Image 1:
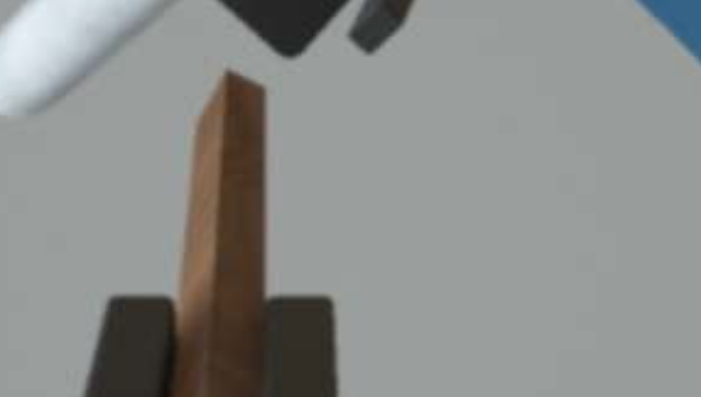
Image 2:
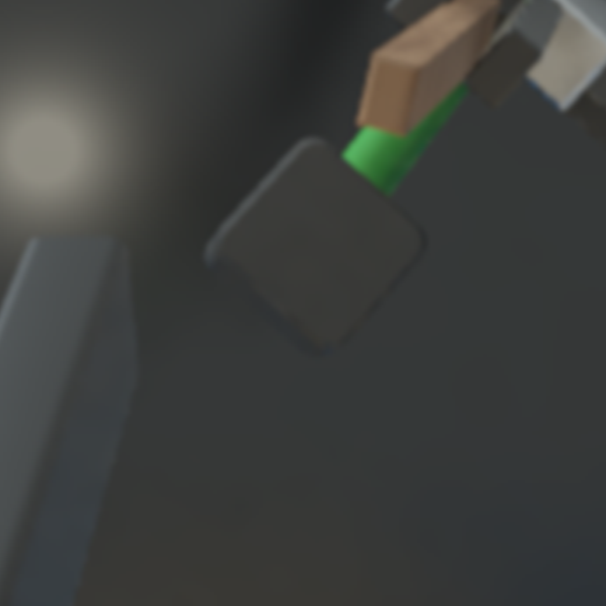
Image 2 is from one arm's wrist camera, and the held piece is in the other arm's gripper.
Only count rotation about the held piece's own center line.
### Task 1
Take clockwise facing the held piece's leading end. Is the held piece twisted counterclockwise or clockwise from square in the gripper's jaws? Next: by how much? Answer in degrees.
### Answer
counterclockwise, 29°

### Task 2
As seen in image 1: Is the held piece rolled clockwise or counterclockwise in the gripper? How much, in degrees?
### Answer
clockwise, 29°

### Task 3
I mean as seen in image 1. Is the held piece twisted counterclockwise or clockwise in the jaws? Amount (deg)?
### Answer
clockwise, 29°

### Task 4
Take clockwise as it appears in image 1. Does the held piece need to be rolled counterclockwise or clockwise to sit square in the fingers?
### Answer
counterclockwise
